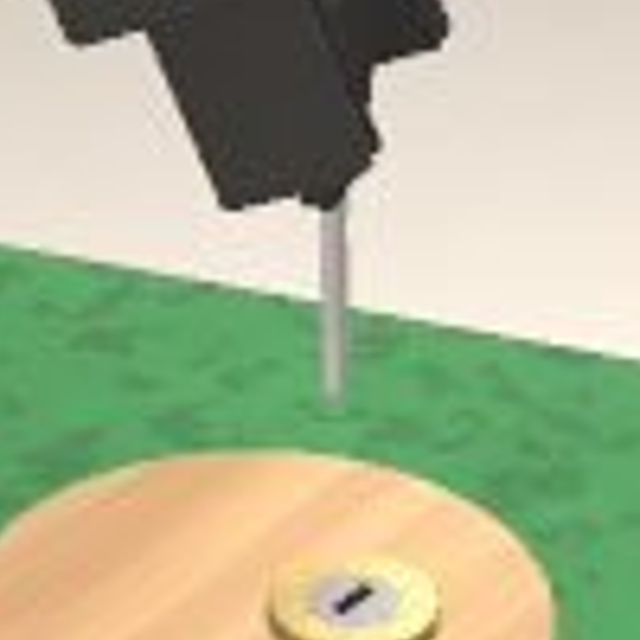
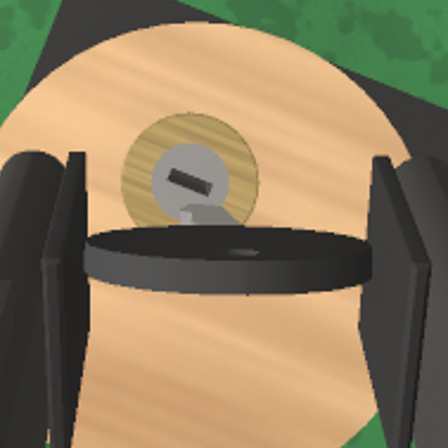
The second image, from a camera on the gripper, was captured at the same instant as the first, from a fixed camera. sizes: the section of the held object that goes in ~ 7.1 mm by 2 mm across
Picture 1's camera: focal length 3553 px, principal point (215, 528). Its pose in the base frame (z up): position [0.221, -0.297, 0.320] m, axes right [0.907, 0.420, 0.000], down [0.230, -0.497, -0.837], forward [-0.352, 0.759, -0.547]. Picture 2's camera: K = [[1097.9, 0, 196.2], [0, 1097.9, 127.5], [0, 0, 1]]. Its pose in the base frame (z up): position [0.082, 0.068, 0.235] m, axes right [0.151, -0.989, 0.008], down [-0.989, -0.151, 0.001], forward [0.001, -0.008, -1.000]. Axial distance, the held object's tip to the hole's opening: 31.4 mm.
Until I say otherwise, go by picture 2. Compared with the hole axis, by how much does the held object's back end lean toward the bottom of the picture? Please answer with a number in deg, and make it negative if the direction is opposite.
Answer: 1.2
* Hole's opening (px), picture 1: (353, 599)
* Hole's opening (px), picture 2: (190, 182)
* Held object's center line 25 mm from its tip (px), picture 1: (335, 232)
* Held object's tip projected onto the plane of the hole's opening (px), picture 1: (334, 599)
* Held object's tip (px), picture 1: (339, 397)
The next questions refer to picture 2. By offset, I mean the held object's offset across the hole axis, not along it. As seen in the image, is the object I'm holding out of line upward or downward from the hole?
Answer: downward
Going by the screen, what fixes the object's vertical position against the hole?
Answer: Bring it higher
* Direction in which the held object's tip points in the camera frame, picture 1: [0.04, 0.80, 0.59]
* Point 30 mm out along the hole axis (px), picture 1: (358, 407)
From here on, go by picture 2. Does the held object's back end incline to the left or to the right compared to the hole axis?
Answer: Right
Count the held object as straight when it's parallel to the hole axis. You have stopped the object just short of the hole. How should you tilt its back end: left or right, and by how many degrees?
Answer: Left, 3.8°
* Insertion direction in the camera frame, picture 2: [-0.01, 0.00, 1.00]
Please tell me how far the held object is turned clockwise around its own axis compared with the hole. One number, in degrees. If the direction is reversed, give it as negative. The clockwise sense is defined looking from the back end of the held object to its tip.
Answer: -21.1
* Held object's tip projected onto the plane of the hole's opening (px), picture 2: (193, 197)
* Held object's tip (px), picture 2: (194, 211)
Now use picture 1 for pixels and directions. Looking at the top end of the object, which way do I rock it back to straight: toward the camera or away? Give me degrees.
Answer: Away from the camera, 3.4°
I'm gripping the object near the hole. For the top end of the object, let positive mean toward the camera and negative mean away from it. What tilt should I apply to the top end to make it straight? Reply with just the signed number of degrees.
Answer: -3.4
